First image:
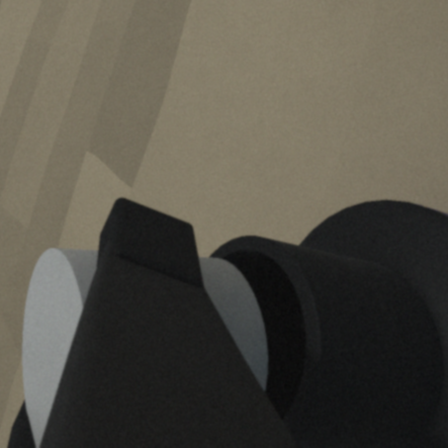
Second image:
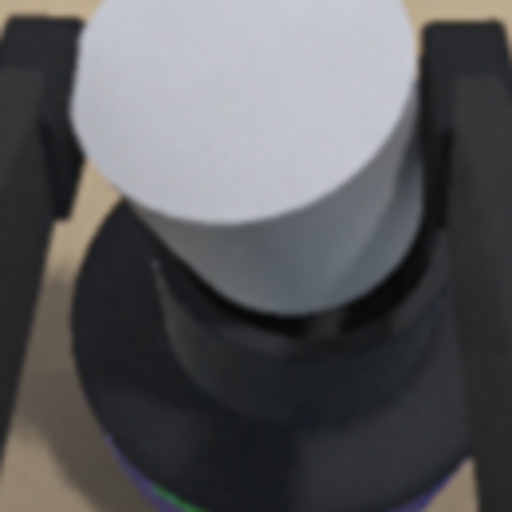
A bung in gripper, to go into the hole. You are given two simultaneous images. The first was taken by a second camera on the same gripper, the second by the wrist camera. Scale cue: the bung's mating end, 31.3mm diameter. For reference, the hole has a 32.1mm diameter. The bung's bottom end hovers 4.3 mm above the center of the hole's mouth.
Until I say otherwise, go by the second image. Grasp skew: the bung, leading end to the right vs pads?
yes

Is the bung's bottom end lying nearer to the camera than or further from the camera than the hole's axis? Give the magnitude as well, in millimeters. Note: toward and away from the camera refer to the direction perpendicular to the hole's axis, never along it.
0 mm

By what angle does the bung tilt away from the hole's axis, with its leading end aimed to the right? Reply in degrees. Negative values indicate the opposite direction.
+12

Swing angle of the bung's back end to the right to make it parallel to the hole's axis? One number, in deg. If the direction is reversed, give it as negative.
+12

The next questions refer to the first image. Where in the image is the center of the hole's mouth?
[240, 338]

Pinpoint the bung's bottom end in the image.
[219, 340]

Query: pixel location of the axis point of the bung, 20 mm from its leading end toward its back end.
[118, 348]

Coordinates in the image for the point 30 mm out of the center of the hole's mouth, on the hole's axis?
[99, 320]

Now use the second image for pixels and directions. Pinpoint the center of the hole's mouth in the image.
[305, 215]

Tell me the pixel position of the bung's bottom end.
[298, 199]

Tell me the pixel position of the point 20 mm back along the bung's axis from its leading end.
[263, 121]

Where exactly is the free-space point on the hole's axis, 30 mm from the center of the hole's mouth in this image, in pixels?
[317, 93]

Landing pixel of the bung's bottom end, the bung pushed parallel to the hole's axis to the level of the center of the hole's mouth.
[297, 214]

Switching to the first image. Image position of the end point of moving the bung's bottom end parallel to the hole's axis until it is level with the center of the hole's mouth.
[237, 342]

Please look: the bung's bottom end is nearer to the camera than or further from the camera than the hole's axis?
further

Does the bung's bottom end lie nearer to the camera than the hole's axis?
no

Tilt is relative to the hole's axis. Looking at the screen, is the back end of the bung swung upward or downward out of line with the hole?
downward

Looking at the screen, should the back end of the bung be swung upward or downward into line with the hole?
upward
